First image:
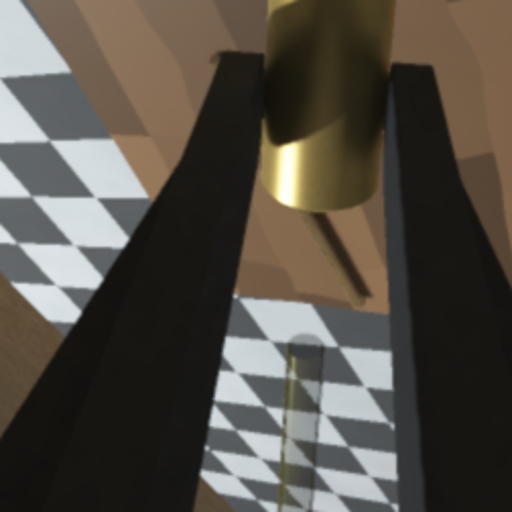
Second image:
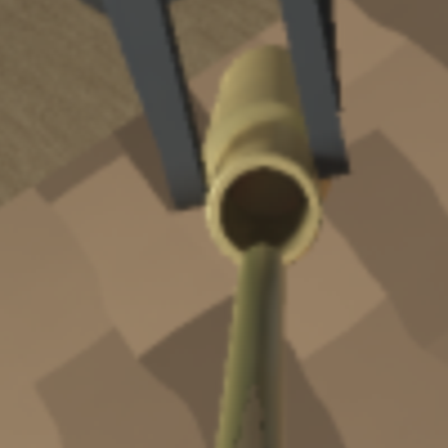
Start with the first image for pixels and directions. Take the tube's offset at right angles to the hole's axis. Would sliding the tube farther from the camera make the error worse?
Yes
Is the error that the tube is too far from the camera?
Yes
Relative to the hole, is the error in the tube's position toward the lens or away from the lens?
Away from the lens
